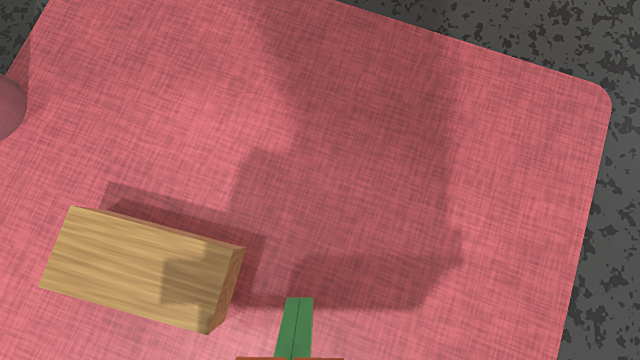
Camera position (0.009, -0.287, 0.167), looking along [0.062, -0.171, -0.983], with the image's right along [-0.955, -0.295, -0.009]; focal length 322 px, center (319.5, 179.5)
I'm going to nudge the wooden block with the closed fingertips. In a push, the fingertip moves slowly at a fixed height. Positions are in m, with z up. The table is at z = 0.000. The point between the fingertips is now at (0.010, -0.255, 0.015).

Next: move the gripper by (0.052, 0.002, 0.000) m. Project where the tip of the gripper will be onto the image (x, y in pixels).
(189, 277)

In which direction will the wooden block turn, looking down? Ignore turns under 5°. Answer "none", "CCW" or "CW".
none
